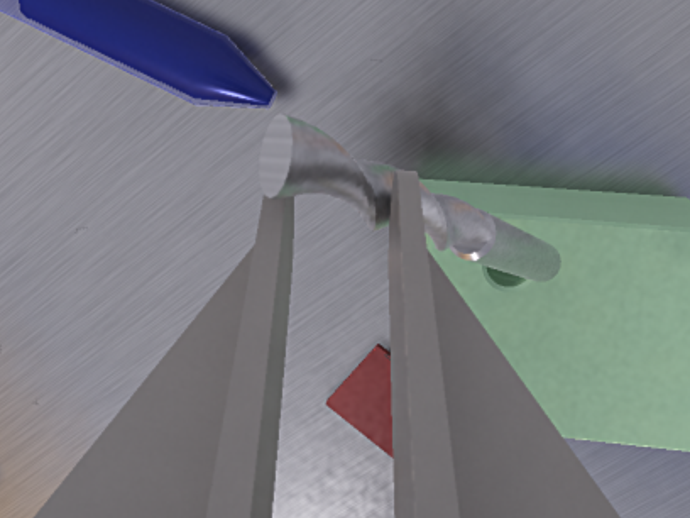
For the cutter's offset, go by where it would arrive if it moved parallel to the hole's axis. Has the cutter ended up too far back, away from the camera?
No

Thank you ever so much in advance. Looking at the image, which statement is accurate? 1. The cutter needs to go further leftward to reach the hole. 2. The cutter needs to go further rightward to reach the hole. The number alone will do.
1

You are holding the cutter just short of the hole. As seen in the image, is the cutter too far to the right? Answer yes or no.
Yes

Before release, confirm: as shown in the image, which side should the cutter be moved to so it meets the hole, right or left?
Left

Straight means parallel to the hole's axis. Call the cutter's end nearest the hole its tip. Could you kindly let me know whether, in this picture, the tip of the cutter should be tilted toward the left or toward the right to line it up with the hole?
The tip should be tilted toward the left.

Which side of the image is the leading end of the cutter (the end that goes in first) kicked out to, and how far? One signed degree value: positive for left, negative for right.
-14°

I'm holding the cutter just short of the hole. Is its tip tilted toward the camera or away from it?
Away from the camera.

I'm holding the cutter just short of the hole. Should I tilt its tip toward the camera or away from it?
Toward the camera.
